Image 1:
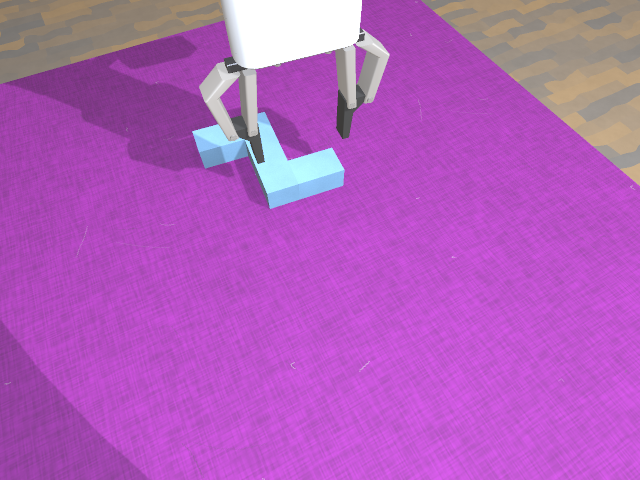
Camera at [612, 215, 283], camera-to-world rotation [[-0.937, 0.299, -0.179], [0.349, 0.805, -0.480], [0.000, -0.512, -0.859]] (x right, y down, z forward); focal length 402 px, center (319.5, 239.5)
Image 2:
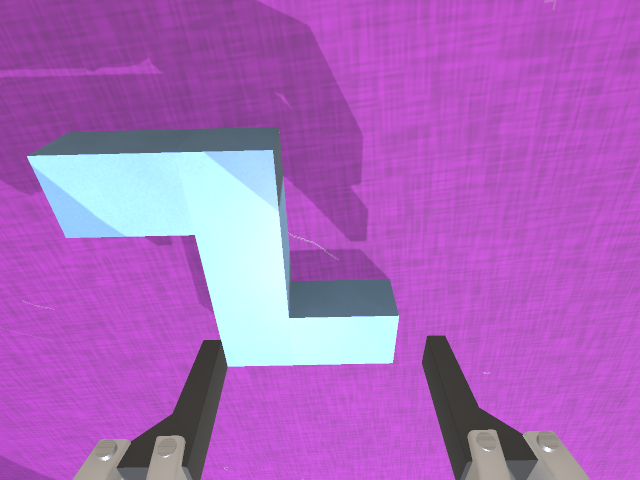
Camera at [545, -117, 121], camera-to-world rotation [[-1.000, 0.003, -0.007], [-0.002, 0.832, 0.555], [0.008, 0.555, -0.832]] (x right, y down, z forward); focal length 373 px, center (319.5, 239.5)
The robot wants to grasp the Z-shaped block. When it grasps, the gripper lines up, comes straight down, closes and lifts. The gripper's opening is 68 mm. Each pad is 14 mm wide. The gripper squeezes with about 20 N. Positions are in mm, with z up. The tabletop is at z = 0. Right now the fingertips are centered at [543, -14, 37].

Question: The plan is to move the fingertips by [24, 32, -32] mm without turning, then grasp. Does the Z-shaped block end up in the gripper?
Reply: No.

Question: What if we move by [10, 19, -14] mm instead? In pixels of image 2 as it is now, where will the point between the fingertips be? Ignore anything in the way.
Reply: [299, 355]

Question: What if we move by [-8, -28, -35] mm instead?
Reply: [344, 228]

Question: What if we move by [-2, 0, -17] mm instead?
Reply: [328, 315]

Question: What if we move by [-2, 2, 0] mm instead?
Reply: [331, 356]

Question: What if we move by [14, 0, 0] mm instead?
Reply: [282, 352]

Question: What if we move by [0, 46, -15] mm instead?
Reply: [322, 394]

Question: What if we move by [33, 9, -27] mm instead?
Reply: [243, 313]
